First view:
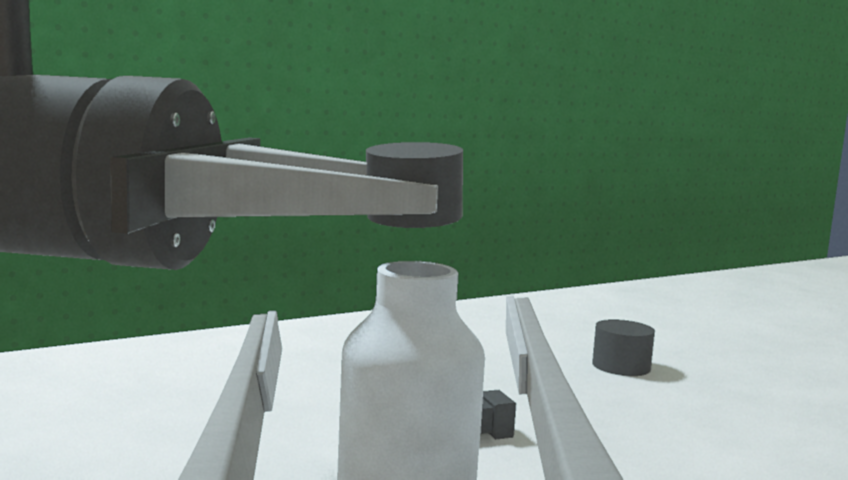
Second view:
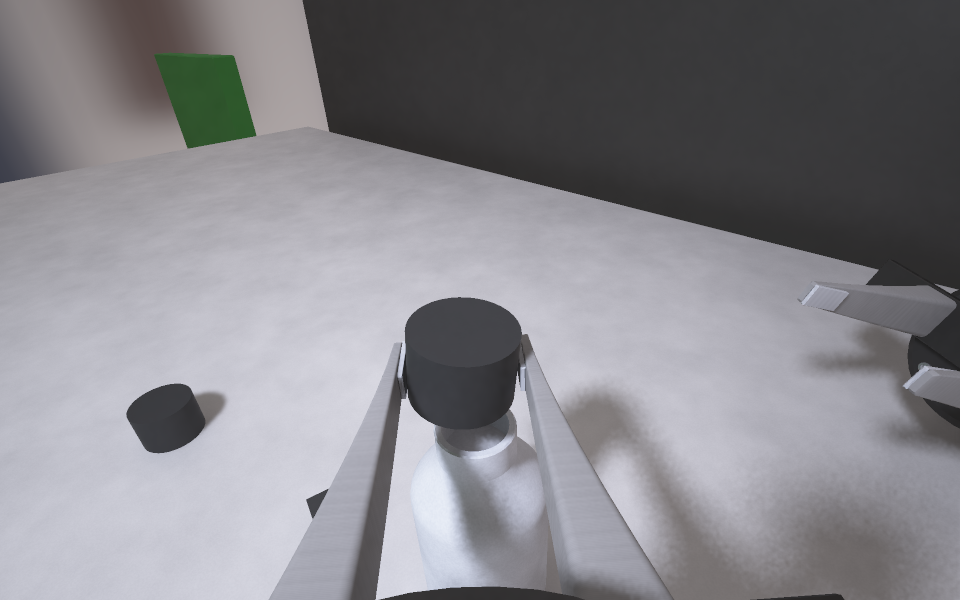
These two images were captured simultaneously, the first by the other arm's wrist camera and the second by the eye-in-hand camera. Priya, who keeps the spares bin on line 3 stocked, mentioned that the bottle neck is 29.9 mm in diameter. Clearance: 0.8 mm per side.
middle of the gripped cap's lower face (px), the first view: (414, 216)
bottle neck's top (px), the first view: (417, 269)
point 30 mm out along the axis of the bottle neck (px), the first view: (422, 189)
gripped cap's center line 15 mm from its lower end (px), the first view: (414, 176)
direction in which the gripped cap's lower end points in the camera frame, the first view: [0.00, 0.96, 0.27]
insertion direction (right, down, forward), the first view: [-0.05, 0.98, 0.18]
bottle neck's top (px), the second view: (475, 424)
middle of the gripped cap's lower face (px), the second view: (461, 389)
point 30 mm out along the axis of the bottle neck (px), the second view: (470, 358)
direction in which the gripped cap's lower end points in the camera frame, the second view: [-0.05, 0.84, 0.54]
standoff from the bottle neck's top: 19.4 mm
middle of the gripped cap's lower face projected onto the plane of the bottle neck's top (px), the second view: (465, 430)
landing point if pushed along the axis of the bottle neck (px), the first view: (412, 266)
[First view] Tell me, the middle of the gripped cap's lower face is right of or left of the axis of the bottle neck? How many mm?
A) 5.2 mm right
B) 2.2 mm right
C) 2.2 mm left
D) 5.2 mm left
C
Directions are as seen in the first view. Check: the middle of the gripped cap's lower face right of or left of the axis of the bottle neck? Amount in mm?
2.2 mm left
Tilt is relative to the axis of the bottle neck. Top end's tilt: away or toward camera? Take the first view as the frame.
toward
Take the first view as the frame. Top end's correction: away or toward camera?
away
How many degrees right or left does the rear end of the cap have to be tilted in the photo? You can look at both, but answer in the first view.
3° right.
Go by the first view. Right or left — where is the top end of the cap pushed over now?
It is pushed over to the left.
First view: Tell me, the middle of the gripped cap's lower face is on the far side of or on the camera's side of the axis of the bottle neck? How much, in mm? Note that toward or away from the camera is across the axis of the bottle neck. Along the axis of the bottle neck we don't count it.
3.9 mm to the far side
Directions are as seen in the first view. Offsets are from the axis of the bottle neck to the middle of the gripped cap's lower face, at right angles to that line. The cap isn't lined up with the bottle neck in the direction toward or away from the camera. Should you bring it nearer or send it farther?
Nearer
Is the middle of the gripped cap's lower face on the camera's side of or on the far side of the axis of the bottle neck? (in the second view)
camera's side
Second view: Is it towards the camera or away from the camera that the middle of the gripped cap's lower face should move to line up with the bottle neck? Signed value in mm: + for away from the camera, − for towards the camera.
2.5
